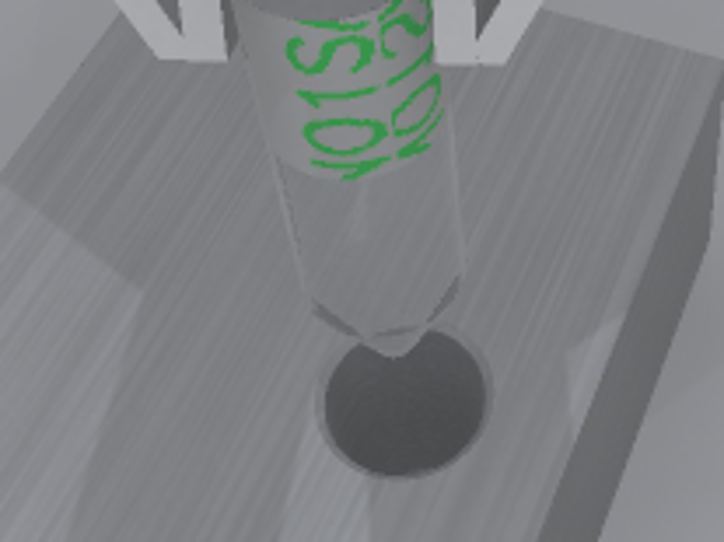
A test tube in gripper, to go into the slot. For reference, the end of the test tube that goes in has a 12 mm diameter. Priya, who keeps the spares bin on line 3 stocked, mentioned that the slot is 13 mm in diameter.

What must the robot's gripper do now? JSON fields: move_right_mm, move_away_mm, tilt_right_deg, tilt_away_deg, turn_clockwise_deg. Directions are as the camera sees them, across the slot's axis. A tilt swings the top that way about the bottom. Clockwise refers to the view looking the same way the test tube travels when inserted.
{"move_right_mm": 0.0, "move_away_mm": 0.3, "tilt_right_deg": 0, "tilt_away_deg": 0, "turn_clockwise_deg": 0}
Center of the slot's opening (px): (404,394)
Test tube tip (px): (395,339)
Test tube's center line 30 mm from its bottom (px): (354,97)
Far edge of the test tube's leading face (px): (392,322)
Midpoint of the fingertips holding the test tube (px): (339,41)
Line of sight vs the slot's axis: 28.3 deg
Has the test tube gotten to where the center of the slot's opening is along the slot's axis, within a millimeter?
No
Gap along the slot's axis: 9.2 mm
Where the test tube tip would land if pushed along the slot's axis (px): (405,398)
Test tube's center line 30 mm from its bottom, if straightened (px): (354,97)
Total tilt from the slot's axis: 0.0 deg
